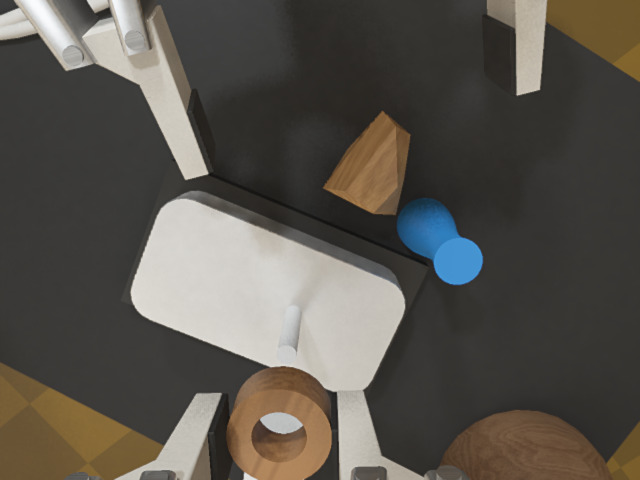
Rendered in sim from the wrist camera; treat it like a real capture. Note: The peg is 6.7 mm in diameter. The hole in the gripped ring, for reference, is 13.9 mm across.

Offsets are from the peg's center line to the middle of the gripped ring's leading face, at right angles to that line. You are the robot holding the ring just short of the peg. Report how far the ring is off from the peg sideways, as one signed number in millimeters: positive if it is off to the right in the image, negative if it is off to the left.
+1.6 mm

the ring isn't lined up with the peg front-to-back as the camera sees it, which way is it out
back, away from the camera
